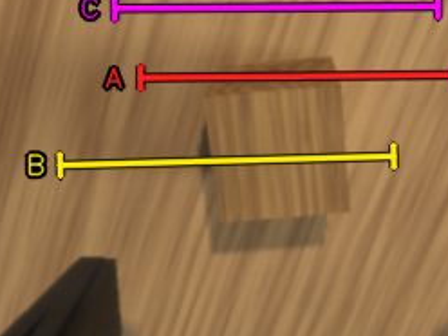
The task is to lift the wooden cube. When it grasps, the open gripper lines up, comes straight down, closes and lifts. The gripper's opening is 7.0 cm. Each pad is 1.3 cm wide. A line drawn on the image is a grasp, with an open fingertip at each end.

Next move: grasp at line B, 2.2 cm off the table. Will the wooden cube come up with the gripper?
Yes
